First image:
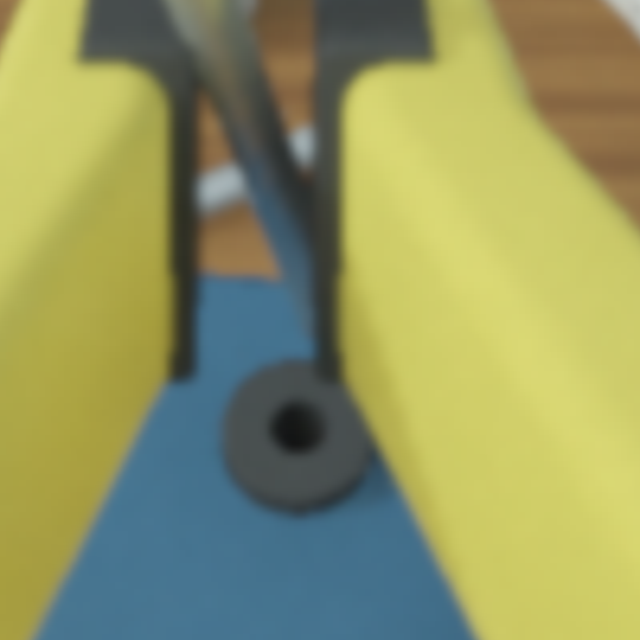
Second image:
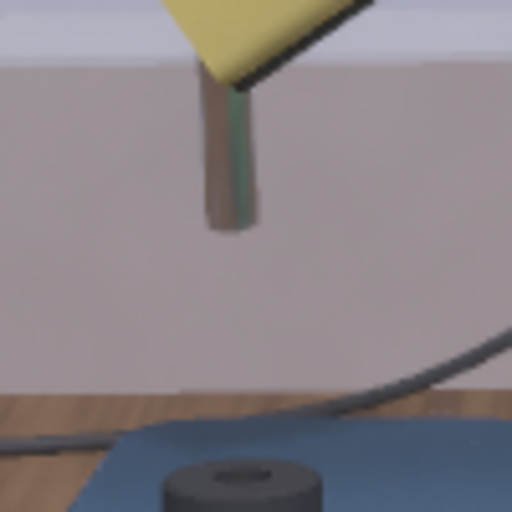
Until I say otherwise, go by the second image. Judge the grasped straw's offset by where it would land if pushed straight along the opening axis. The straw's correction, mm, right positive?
1 mm
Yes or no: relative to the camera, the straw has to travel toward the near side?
Yes
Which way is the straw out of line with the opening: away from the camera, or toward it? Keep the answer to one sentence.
It is out of line away from the camera.
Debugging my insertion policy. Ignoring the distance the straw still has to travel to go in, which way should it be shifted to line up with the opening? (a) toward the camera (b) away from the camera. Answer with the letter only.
a
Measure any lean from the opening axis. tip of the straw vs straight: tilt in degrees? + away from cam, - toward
+11°
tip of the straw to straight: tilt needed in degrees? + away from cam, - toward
-11°
